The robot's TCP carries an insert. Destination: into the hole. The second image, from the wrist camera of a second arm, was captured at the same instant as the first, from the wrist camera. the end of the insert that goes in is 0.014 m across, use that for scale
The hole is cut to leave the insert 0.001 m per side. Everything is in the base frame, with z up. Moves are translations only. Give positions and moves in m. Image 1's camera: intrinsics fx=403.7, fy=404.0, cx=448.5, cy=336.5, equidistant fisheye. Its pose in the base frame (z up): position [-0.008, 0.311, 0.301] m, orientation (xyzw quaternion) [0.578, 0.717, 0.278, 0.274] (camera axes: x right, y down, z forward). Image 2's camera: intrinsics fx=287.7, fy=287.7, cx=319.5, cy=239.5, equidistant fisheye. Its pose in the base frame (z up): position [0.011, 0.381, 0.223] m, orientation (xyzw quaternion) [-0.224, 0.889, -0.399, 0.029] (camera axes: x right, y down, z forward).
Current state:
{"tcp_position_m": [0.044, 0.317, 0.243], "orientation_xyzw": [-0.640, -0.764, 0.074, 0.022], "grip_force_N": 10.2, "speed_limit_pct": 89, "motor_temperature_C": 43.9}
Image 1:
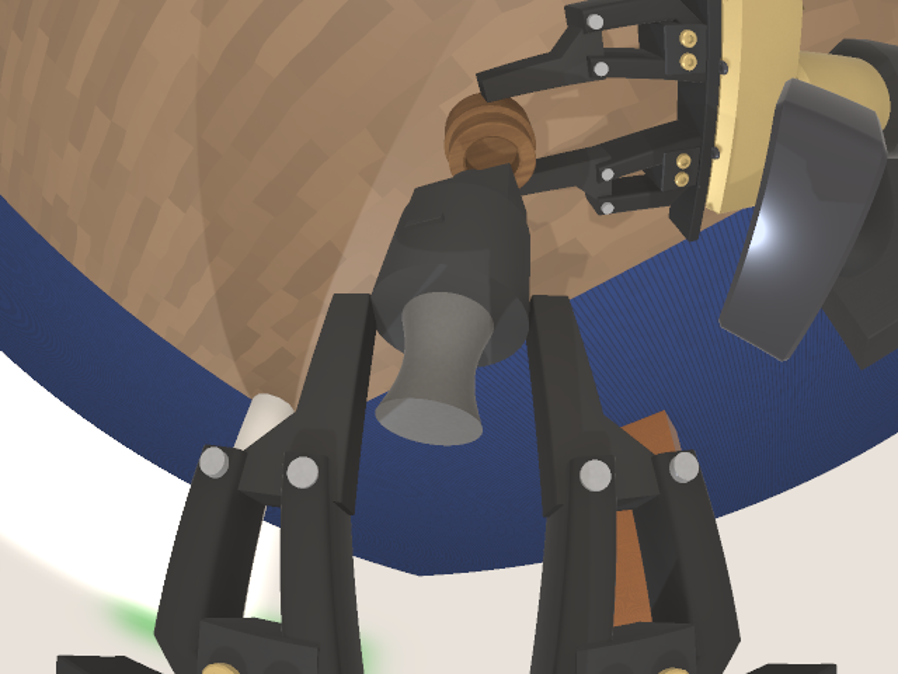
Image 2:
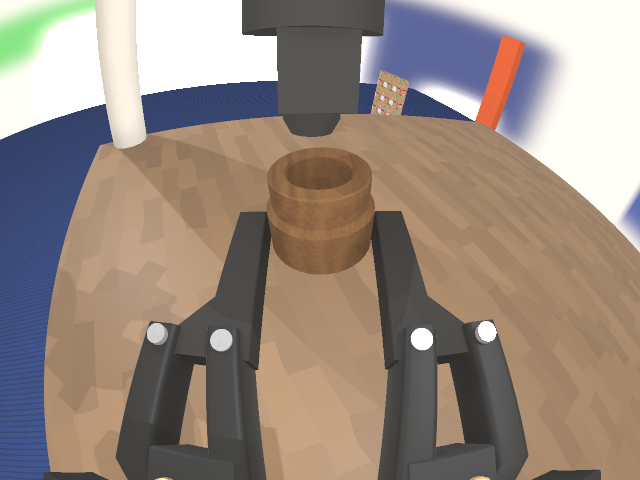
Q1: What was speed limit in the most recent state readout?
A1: 89%
